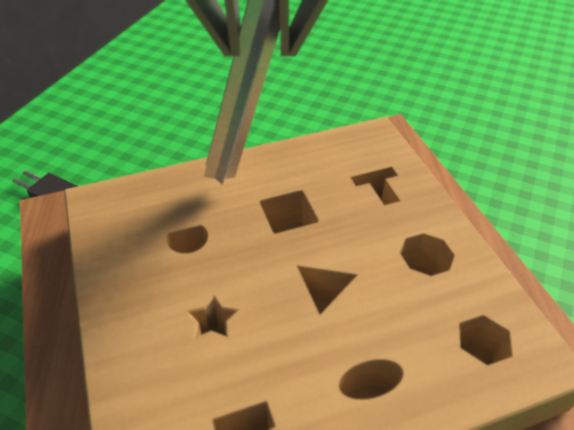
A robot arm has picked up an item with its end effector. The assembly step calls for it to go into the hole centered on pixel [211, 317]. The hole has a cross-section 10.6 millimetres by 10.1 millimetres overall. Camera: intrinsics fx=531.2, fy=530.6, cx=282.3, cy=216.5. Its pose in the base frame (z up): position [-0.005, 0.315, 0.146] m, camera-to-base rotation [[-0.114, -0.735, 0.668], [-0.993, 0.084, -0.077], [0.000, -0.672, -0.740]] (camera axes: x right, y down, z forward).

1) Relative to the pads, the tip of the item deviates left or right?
Left
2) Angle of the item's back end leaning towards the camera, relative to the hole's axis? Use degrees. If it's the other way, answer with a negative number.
-4
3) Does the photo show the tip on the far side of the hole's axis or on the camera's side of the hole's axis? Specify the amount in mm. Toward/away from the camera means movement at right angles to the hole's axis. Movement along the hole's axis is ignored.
Far side, 38 mm
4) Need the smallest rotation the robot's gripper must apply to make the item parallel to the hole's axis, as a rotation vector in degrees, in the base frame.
[-18, -5, 0]
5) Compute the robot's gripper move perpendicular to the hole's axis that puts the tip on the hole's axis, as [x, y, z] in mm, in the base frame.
[-38.8, 3.2, 0.0]
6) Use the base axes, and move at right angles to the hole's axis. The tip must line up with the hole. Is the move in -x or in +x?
-x
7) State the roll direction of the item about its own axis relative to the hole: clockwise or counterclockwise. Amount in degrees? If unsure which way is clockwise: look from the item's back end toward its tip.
Clockwise, 19°
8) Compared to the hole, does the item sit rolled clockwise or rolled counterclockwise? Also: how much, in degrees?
Clockwise, 19°
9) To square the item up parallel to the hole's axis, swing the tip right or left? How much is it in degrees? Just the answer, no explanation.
Right, 18°
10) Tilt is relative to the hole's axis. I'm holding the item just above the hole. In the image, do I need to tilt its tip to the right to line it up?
Yes
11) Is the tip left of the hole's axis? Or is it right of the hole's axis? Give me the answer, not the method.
Right
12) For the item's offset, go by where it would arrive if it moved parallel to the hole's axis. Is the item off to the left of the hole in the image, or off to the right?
It's off to the right.
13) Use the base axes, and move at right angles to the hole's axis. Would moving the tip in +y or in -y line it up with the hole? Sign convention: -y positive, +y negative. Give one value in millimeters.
-3
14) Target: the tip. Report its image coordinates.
(217,174)
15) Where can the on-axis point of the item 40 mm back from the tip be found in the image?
(258,29)
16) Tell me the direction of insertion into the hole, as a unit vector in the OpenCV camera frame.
[0.00, 0.67, 0.74]
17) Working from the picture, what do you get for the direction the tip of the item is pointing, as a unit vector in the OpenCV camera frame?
[-0.29, 0.73, 0.62]
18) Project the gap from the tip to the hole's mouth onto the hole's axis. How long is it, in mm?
7 mm
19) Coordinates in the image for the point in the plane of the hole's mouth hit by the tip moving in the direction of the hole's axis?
(220,192)
